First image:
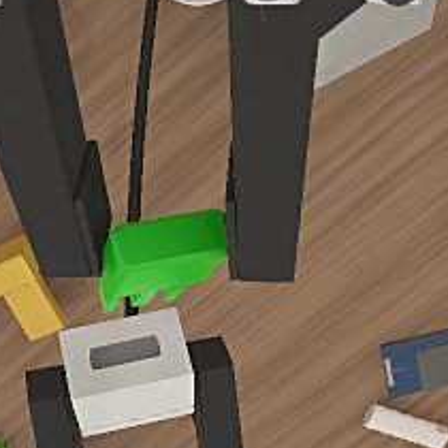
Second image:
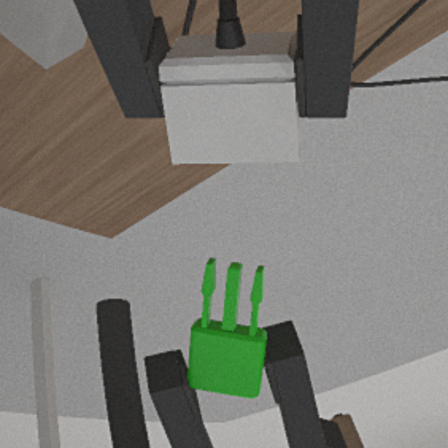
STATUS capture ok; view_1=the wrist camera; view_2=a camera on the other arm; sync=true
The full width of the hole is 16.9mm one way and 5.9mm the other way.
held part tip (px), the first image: (136, 293)
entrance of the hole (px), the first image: (124, 352)
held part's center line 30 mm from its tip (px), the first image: (164, 251)
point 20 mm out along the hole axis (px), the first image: (118, 311)
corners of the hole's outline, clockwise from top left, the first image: (87, 348), (156, 334), (161, 355), (92, 370)
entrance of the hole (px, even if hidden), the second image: (239, 144)
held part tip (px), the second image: (235, 265)
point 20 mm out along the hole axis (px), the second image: (247, 214)
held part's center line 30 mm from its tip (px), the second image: (226, 364)
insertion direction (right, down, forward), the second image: [-0.03, -0.89, -0.45]
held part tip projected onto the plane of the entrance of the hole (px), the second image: (221, 153)
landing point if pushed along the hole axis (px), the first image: (144, 364)
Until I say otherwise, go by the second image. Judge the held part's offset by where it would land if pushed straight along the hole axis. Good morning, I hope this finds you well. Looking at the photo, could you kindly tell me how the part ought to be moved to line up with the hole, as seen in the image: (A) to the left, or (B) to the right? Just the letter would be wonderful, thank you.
B
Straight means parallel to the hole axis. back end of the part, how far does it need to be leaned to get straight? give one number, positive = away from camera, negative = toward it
+17°
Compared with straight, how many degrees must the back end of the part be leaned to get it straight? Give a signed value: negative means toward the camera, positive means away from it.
+17°
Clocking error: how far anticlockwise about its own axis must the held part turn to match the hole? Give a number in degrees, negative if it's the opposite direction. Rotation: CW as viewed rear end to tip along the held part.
-3
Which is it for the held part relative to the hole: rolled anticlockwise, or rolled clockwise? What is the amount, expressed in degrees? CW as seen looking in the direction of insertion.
anticlockwise, 3°
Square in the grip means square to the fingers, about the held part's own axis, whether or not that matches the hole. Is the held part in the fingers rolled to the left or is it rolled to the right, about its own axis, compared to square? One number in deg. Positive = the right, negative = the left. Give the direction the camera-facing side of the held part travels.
-17
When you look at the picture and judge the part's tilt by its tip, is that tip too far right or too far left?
The tip is too far right.
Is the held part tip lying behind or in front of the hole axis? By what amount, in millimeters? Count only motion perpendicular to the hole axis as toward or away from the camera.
in front, 3 mm
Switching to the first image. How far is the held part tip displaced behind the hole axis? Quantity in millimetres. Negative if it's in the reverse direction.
-4
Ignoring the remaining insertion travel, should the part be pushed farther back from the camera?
Yes.
